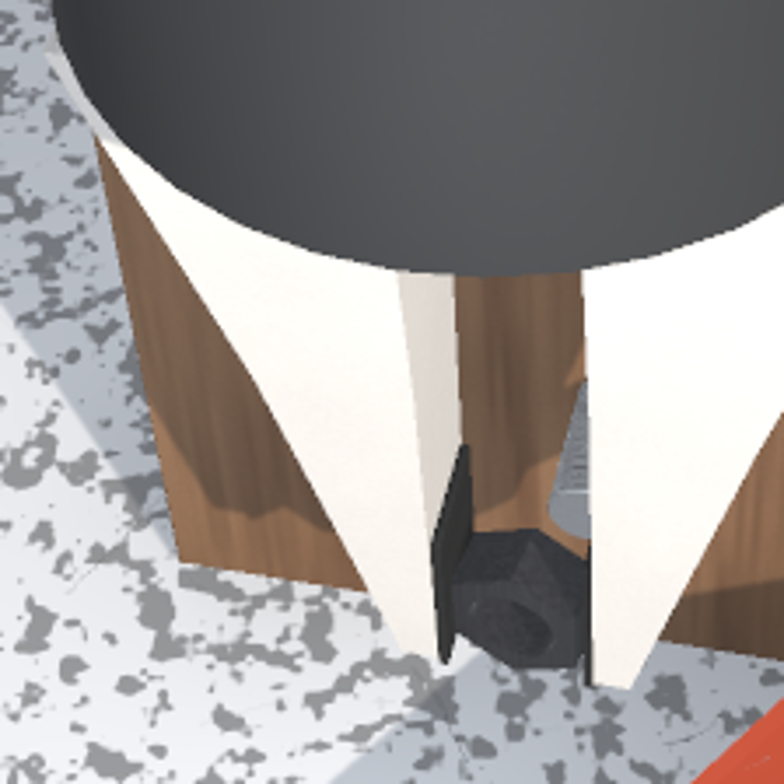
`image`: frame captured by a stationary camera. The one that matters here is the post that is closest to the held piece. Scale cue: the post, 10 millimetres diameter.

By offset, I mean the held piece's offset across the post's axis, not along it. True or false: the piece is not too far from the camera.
True
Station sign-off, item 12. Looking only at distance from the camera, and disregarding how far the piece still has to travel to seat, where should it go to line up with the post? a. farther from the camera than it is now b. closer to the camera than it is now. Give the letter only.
a
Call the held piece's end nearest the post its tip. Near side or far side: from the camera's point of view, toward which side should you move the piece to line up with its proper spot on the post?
Far side
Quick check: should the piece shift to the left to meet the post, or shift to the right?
It should shift to the right.
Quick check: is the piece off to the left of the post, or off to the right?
It's off to the left.
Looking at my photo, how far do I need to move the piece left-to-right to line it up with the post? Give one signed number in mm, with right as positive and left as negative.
+4 mm
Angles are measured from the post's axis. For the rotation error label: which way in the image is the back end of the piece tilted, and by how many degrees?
Left, 9°
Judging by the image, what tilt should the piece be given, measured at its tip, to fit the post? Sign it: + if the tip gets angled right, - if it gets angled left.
-9°
